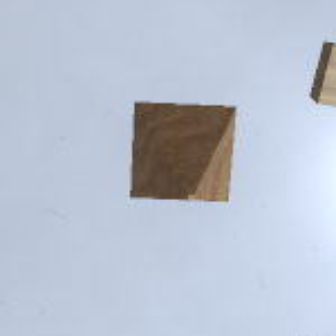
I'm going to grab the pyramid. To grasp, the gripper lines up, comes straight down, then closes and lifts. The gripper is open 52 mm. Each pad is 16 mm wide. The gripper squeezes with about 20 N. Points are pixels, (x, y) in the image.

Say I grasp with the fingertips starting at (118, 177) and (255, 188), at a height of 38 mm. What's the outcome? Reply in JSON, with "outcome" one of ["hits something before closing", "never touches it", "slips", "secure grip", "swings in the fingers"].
{"outcome": "secure grip"}
